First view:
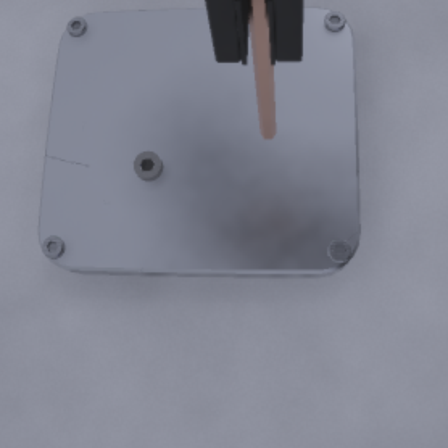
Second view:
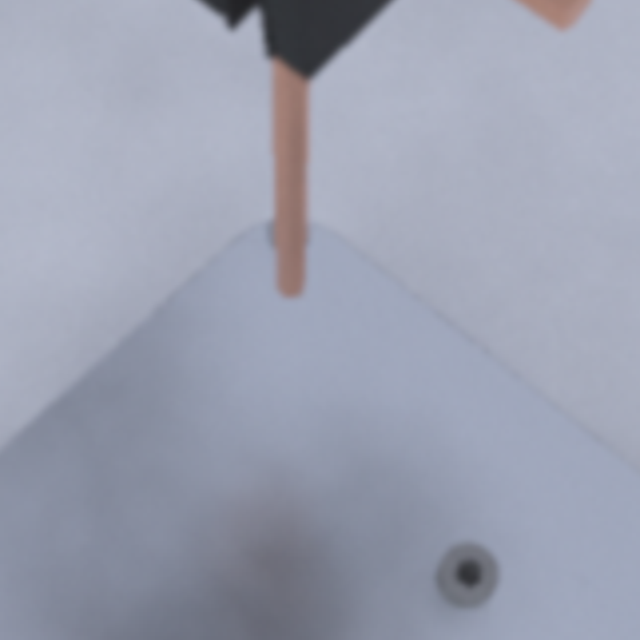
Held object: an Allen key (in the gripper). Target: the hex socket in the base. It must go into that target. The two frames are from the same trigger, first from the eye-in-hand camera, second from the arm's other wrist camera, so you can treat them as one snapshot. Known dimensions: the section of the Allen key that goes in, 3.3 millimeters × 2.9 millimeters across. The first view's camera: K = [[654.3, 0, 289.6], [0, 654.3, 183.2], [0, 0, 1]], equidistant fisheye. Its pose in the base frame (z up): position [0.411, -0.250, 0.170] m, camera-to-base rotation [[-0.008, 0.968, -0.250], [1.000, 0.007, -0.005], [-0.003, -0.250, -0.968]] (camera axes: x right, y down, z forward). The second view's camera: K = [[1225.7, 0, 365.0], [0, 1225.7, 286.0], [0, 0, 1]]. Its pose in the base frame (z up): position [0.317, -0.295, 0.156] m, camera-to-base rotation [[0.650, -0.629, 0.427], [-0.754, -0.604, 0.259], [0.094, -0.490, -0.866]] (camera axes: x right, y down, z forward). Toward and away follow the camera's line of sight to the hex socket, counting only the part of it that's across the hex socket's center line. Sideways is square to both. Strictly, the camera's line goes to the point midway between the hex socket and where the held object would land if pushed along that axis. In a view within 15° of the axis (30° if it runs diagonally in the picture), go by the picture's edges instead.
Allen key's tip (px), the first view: (268, 133)
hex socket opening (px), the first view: (147, 164)
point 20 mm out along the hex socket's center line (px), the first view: (128, 139)
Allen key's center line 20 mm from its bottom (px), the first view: (265, 91)
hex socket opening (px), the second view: (469, 572)
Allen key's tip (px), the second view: (291, 286)
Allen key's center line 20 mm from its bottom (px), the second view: (291, 186)
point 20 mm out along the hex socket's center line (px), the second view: (501, 517)
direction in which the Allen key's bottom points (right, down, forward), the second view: [-0.05, 0.46, 0.89]
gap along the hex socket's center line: 29 mm
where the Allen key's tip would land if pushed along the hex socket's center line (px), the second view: (281, 397)
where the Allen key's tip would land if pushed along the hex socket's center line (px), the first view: (272, 170)
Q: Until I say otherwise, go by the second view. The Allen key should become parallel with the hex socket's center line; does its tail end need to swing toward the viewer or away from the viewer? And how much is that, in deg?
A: 3 degrees away
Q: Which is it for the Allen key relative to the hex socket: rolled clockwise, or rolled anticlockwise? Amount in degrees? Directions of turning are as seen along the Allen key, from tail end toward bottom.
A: Hard to tell from this view: probably between 20 degrees clockwise and 11 degrees anticlockwise. A closer look or another angle would help.
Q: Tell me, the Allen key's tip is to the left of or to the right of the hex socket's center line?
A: left
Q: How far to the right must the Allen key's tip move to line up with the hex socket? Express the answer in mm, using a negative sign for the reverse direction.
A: 28
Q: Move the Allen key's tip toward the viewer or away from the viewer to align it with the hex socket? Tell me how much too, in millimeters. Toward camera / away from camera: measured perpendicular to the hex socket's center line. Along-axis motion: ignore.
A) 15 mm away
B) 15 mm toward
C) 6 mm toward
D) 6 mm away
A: B
